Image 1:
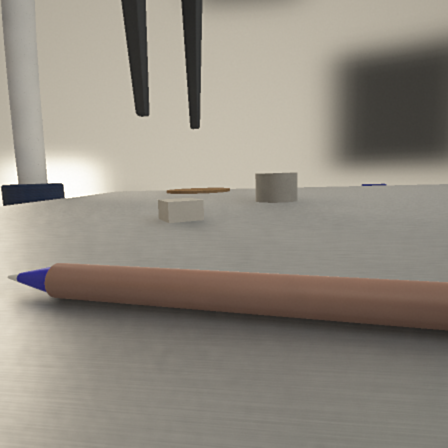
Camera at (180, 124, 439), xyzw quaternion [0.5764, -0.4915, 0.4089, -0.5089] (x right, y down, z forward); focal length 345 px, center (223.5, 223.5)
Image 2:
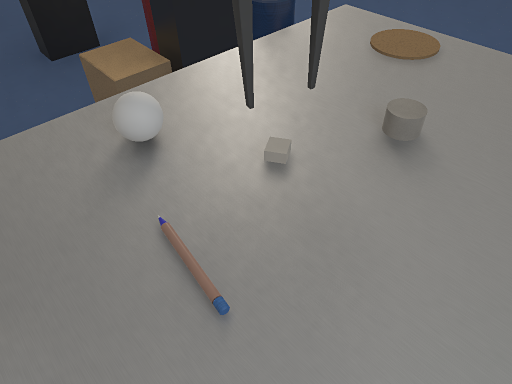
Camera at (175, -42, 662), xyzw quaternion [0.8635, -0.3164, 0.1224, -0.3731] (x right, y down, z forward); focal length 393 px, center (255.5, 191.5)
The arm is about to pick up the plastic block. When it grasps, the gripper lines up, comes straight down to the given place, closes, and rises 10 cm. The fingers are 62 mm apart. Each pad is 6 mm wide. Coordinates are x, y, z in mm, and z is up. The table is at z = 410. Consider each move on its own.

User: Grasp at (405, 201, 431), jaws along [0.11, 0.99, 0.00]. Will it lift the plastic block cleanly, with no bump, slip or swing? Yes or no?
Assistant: No

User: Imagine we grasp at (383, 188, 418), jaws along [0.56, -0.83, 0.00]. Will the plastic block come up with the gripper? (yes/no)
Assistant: yes

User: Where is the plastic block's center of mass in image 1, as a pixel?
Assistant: (180, 209)

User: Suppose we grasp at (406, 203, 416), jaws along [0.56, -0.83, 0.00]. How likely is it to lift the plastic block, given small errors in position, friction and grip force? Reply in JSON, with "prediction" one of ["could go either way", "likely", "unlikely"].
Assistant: {"prediction": "unlikely"}

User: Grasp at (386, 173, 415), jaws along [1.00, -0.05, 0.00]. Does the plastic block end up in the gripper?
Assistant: No

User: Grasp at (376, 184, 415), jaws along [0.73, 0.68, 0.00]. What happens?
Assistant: It's held firmly, and lifts cleanly.

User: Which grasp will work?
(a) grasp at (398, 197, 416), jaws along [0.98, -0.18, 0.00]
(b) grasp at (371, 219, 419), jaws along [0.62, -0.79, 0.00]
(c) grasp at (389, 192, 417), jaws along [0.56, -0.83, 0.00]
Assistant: (c)

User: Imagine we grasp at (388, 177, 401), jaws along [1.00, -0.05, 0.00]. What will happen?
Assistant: A finger hits the table on the way in.
